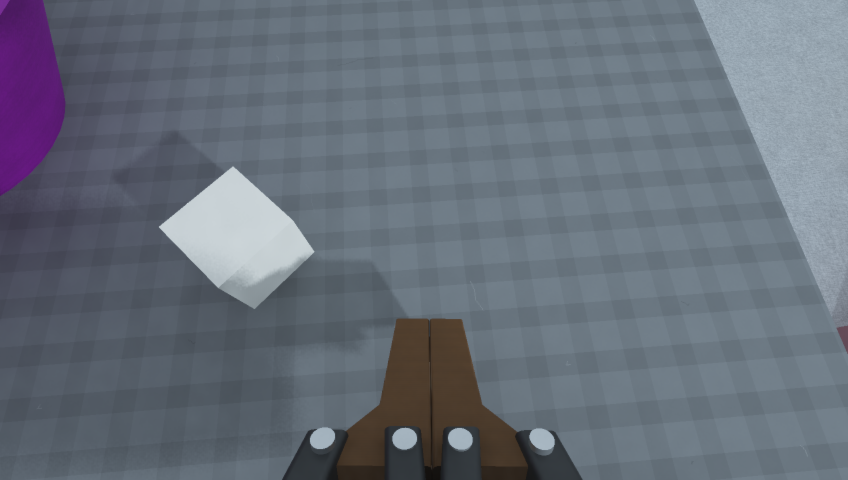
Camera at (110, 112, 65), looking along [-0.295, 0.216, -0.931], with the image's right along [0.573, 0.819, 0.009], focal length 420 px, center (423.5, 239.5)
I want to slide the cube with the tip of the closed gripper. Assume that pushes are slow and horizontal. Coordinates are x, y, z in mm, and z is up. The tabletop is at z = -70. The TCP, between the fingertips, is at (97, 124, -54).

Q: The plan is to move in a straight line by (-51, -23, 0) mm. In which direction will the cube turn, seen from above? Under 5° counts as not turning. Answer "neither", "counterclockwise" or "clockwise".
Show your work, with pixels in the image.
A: The push goes from (428, 338) to (268, 241).
In the image, it goes mostly left.
The center of mass is at (244, 240). Projected to the push's height, it's at (240, 236).
The push's line passes above the center of mass.
Pushing left, above the center of mass, turns it counterclockwise.
Answer: counterclockwise

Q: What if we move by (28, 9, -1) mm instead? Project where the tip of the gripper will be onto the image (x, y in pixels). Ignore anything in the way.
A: (516, 407)

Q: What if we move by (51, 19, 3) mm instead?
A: (612, 465)

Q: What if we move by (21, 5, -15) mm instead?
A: (481, 394)

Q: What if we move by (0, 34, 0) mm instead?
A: (523, 271)
